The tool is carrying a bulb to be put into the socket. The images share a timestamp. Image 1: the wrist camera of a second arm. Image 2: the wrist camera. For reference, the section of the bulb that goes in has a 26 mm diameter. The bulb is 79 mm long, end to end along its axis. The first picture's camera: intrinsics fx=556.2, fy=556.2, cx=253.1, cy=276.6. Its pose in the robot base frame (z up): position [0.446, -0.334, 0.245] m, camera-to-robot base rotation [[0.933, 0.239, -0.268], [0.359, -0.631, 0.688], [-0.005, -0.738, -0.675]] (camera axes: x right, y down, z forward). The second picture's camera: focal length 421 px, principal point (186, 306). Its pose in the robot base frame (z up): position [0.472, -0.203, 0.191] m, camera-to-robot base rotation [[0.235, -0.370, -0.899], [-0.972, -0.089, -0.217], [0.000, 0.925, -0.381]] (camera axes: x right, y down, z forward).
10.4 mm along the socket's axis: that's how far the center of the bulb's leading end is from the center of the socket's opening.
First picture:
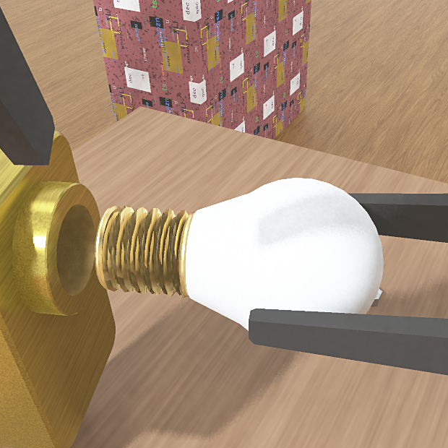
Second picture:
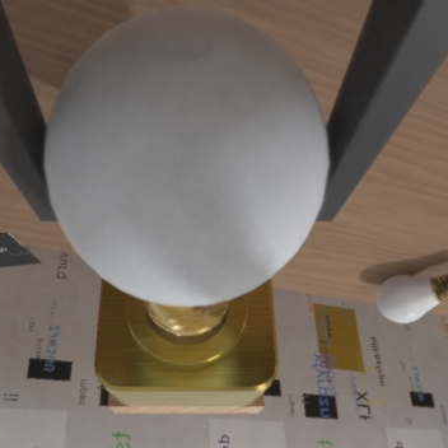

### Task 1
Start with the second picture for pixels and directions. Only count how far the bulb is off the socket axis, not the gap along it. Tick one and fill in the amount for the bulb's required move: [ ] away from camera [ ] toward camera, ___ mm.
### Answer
Away from camera, 1.9 mm

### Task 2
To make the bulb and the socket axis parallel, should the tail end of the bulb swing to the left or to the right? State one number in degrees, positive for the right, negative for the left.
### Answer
0
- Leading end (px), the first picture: (110, 247)
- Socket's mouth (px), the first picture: (77, 249)
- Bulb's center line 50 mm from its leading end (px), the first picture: (277, 261)
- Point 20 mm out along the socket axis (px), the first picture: (142, 255)
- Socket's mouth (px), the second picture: (186, 304)
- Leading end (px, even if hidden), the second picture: (186, 297)
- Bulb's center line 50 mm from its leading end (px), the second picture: (186, 191)
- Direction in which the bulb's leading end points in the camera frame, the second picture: [0.00, 0.38, 0.92]
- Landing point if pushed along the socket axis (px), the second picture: (186, 309)
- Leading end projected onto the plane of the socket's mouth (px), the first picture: (76, 244)

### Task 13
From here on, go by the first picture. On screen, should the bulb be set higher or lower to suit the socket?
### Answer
lower

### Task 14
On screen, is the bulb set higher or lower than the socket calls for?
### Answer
higher

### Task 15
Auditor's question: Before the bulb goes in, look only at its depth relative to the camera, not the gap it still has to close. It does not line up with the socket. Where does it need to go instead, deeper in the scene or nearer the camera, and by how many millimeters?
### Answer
Deeper in the scene, 1.2 mm

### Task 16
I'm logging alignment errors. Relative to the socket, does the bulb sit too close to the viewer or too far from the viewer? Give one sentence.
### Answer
It sits too close to the viewer.
